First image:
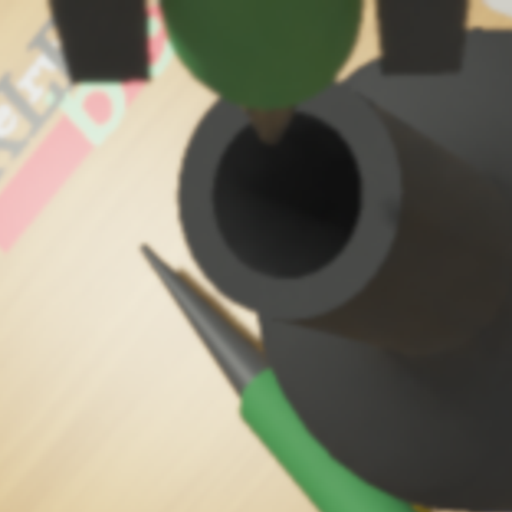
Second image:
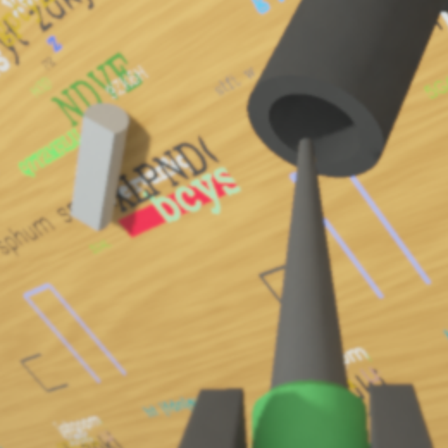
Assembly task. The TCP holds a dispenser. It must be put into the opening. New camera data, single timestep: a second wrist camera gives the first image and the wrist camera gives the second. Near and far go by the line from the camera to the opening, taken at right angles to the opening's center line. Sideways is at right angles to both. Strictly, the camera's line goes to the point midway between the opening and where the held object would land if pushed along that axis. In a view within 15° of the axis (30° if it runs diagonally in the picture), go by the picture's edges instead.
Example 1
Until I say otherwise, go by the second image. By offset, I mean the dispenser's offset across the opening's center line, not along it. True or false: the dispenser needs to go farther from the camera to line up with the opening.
True
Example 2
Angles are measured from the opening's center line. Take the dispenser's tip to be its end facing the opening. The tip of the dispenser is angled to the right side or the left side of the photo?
It is angled to the left side.
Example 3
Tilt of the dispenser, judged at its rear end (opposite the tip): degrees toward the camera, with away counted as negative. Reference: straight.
7°
